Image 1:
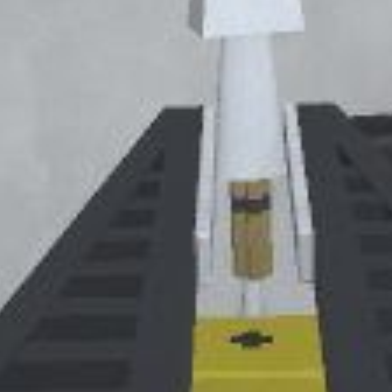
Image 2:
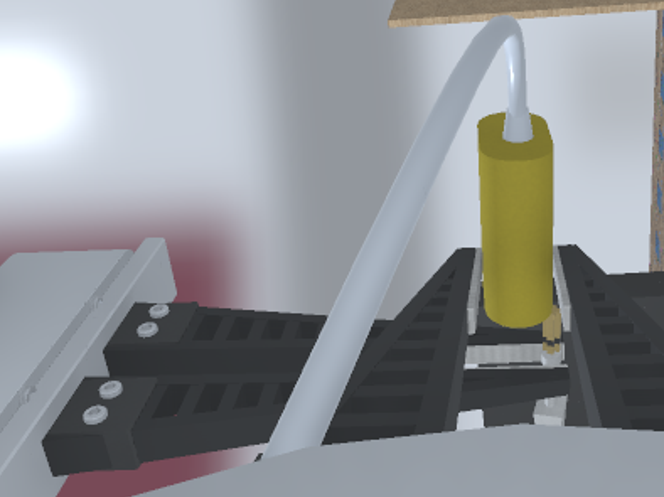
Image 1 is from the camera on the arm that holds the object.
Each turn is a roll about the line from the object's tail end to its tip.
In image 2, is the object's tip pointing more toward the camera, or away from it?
Toward
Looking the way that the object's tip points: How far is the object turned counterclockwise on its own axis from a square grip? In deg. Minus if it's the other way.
15
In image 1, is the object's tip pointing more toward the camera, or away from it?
Away
